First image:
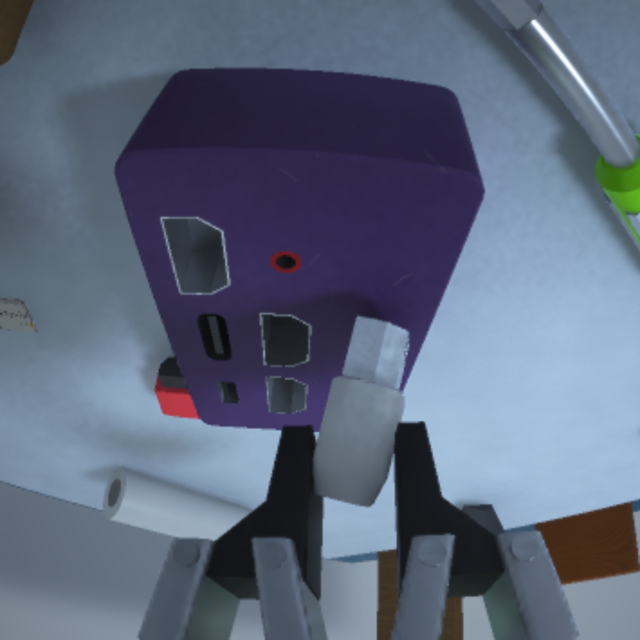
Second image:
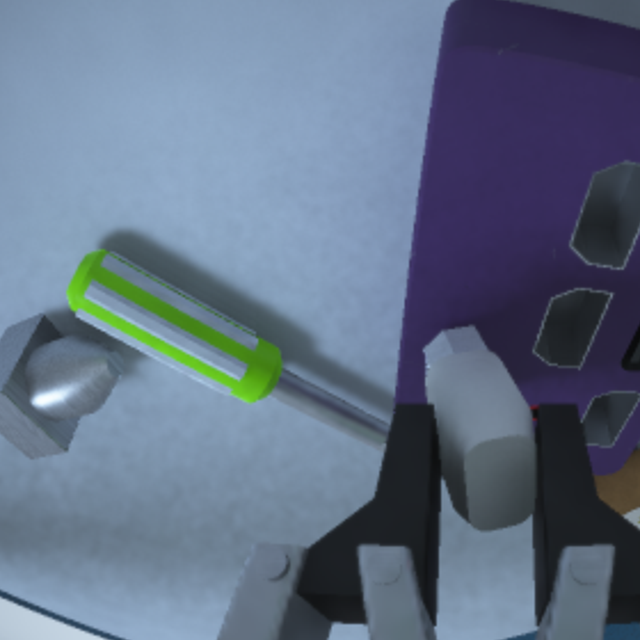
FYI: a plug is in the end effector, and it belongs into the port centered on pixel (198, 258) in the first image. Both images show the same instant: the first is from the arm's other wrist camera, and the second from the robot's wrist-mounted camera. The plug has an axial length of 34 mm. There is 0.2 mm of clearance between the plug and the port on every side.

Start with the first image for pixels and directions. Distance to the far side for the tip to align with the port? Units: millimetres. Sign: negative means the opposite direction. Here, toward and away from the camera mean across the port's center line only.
-13
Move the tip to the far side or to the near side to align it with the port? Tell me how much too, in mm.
13 mm to the near side
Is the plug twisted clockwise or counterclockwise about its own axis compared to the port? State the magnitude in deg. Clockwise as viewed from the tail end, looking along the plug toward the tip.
10° counterclockwise
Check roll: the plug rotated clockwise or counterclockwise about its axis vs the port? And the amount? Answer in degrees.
10° counterclockwise
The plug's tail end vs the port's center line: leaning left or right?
Left
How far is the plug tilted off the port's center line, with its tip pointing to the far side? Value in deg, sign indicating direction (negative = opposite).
-21
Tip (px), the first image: x=385, y=335
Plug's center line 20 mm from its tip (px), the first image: x=362, y=429
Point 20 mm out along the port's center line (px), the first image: x=175, y=347
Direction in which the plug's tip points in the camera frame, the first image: [0.24, -0.97, 0.09]
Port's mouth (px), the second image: x=605, y=419
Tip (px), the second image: x=452, y=375
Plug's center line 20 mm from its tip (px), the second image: x=477, y=432
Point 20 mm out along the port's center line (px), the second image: x=617, y=494
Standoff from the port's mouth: 4 mm
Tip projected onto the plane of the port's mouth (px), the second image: x=452, y=358
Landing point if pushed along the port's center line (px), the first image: x=384, y=318
